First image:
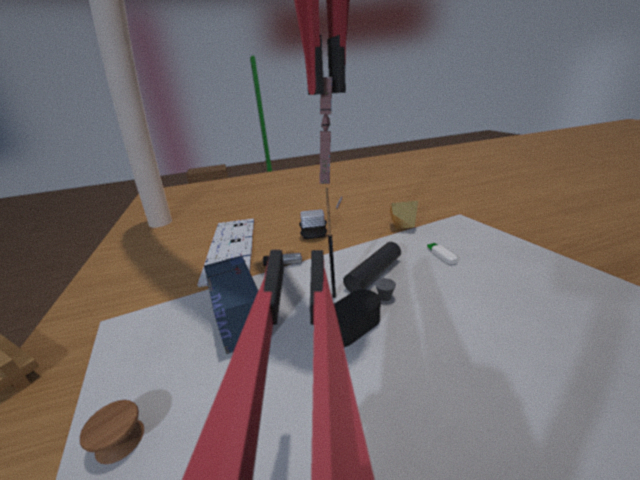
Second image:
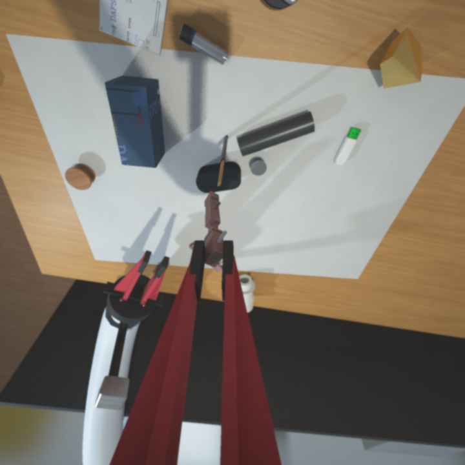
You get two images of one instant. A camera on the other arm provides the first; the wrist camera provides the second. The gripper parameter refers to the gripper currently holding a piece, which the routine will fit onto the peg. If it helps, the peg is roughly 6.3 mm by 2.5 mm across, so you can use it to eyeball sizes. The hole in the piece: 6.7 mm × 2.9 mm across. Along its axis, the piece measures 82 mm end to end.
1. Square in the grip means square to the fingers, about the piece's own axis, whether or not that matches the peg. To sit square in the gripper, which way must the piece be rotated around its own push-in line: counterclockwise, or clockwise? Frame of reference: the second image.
It must be rotated counterclockwise, by 32 degrees.

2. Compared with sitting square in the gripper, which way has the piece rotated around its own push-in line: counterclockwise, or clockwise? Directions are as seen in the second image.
It has rotated clockwise, by 32 degrees.

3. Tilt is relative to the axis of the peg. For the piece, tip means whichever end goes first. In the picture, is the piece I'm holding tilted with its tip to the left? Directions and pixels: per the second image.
Yes

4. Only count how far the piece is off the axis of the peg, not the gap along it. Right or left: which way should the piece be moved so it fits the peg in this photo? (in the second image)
right

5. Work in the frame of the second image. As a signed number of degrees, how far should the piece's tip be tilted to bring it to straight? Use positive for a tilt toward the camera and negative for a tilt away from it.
+3°

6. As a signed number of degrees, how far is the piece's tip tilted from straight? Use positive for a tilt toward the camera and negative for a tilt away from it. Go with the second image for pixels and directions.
-3°

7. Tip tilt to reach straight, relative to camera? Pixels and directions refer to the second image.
3° toward the camera.

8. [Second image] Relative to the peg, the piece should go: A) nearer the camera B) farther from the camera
A
